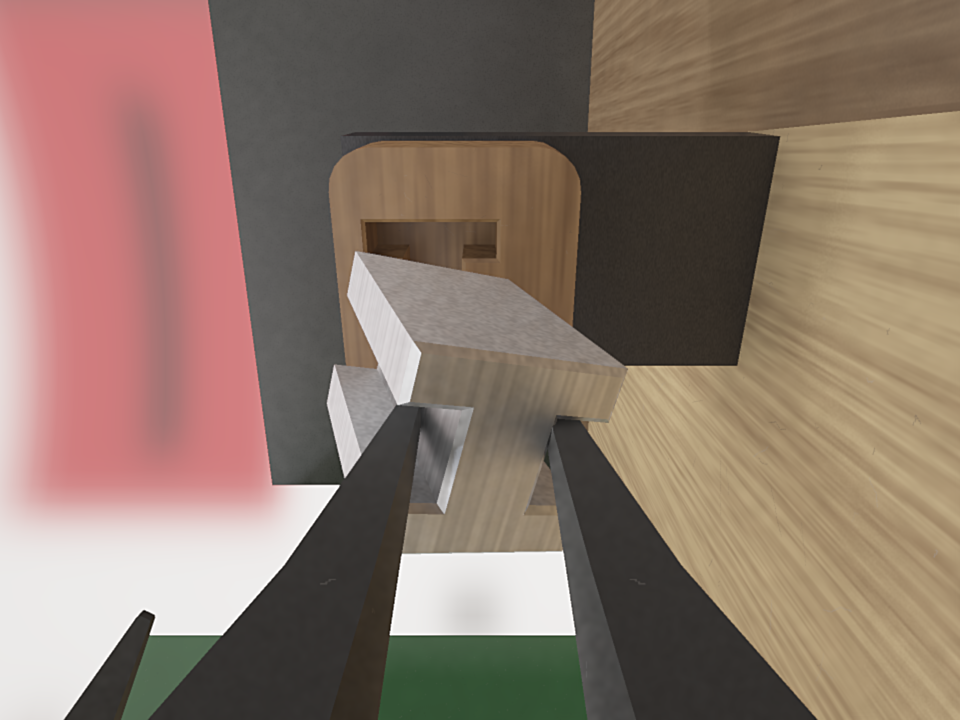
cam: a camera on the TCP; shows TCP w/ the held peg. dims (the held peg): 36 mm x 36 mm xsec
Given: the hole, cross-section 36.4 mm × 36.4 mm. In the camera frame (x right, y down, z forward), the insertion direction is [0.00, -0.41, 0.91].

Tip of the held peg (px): (417, 338)
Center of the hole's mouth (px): (432, 286)
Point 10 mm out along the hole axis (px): (430, 297)
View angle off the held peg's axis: 25°
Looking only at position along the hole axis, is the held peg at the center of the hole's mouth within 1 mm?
No
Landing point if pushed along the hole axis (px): (429, 293)
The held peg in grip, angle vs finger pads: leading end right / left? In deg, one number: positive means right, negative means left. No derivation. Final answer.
-19
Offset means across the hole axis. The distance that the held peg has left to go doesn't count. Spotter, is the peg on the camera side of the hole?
No
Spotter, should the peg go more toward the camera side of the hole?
Yes
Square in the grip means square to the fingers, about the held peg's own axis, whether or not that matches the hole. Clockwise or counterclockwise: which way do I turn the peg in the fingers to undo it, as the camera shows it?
counterclockwise
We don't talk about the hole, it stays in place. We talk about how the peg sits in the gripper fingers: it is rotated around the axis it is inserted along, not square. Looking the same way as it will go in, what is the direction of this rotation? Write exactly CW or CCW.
CW
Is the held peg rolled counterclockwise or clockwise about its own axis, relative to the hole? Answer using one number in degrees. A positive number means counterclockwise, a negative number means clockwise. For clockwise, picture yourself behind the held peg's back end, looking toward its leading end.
-15
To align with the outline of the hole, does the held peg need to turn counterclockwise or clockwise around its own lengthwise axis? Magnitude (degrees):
Counterclockwise, 15°
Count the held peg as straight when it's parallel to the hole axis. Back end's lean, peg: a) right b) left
a
